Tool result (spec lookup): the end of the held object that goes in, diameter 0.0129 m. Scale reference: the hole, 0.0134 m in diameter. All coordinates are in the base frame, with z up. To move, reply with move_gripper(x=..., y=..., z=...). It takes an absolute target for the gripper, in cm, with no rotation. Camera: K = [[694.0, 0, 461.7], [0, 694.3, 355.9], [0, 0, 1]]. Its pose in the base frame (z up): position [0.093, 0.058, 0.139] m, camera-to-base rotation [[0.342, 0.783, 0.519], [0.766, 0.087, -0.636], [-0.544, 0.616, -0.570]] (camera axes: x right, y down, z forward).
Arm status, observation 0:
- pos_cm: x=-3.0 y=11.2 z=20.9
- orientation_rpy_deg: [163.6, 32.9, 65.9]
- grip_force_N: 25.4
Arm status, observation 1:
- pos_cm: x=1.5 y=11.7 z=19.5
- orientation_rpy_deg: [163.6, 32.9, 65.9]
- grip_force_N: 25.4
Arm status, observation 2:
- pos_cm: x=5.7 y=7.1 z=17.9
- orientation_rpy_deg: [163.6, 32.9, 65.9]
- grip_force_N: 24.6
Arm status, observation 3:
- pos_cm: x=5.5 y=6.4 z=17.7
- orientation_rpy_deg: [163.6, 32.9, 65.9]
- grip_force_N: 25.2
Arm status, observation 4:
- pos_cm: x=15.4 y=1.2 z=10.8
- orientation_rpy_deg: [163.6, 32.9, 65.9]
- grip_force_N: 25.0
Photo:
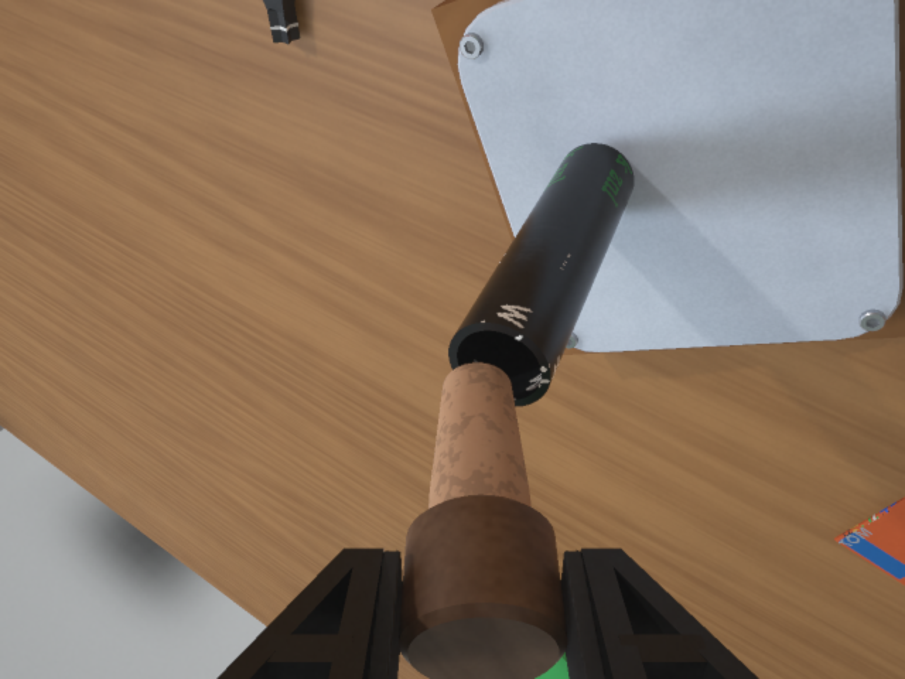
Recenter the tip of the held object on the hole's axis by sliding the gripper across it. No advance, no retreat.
move_gripper(x=15.3, y=1.5, z=10.7)

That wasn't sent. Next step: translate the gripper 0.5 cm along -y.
move_gripper(x=15.4, y=0.7, z=10.8)

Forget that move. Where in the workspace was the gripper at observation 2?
x=5.7 y=7.1 z=17.9

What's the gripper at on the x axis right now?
15.4 cm
